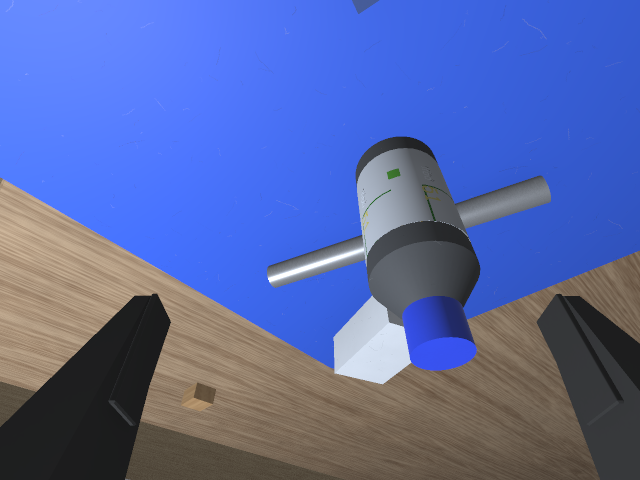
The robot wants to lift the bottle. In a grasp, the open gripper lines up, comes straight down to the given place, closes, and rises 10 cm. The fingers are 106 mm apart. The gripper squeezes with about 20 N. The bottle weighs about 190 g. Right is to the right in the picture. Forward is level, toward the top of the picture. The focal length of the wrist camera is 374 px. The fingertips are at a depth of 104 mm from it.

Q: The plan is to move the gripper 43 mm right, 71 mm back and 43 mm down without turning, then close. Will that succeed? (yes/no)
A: yes

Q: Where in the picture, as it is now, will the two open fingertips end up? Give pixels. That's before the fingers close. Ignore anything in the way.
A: (319, 320) and (533, 320)
